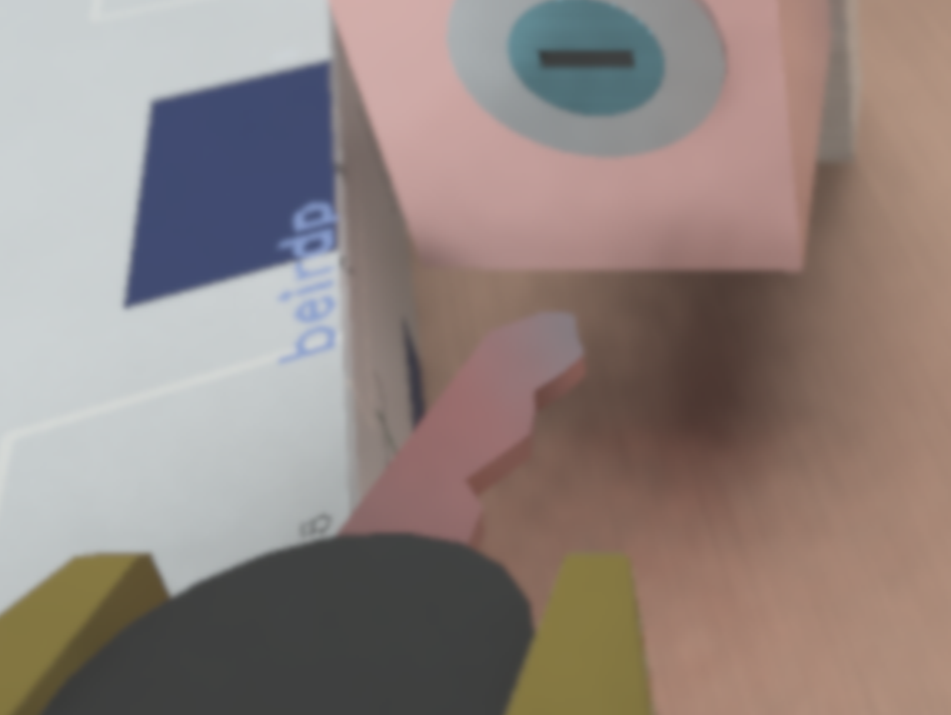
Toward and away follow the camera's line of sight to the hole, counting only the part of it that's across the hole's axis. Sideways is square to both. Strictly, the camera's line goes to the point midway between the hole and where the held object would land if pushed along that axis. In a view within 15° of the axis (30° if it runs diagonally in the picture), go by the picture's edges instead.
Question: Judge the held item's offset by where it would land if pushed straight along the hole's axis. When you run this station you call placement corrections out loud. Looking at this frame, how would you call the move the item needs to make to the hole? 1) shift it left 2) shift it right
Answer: 1
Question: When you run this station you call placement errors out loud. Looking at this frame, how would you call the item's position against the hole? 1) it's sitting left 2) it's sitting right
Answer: 2
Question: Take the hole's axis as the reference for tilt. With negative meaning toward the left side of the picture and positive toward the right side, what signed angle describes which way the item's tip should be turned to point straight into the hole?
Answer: -10.9°
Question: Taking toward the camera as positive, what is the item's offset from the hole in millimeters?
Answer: -4.8 mm
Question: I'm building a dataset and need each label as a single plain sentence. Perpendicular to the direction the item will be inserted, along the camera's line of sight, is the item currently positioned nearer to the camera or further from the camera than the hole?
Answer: It is positioned further from the camera.
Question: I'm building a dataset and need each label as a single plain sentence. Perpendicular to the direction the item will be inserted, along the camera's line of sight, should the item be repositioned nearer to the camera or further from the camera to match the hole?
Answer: It should be repositioned nearer to the camera.
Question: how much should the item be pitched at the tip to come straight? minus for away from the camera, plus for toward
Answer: +17.2°
